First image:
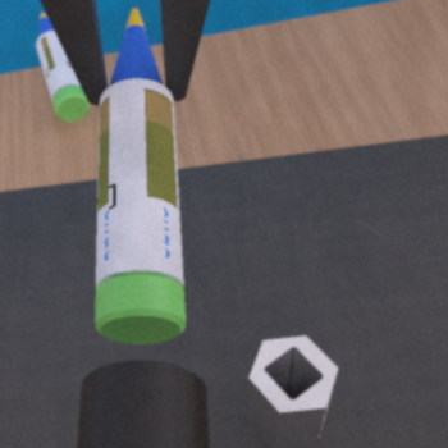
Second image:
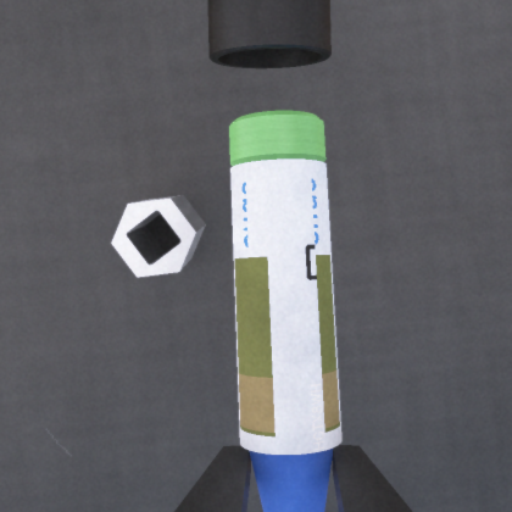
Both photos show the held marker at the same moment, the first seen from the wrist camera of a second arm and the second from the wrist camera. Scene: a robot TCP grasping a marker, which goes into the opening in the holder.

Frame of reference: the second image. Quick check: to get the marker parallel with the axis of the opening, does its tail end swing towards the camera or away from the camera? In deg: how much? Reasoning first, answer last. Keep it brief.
If it were straight, the marker would be seen about 85° from end-on
It's seen about 77° from end-on
Its tail end leans 85 - 77 = 8° towards the camera, so its leading end points away from the camera
Answer: Away, 8 degrees

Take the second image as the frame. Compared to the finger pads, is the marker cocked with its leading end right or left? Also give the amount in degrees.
Left, 1 degree

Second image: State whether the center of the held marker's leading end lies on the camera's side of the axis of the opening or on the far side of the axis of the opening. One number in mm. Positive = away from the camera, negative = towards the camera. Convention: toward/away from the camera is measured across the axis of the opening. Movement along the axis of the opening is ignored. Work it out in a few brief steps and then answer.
The second image: leading end at (276,120), opening at (270,58)
The first image: leading end at (140,330), opening at (143,387)
Let g be the gap along the axis, d the offset away from the second image's camera, and s the offset to the right in the second image
s ≈ 0.8 mm
In the second image it looks 11.5 mm out along the axis: 0.98 g + 0.18 d = 11.5
In the first image it looks 10.6 mm out along the axis: 0.91 g - 0.4 d - 0.04 s = 10.6
Solving: g = 11.7 mm, d = 0.1 mm
Answer: +0.1

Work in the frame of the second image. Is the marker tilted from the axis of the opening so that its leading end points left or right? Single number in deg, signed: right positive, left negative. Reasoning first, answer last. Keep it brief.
Leading end at (276,120)
50 mm back along its center line: (288,397)
If it were straight, that would be at (282,386)
The difference has a component of 5.9 px right
At about 5.49 px/mm, that's 5.9 / 5.49 = 1.1 mm
Its tail end leans asin(1.1 / 50) = 1° that way, so its leading end points left
Answer: -1
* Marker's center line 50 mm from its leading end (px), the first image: (136,127)
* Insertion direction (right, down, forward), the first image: [-0.05, 0.75, -0.65]
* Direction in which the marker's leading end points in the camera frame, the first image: [-0.01, 0.84, -0.54]
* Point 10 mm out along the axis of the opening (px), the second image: (271,111)
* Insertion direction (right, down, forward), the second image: [-0.02, -1.00, 0.01]
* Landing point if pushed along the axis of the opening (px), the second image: (274,58)
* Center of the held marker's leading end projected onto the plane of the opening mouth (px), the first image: (139,387)
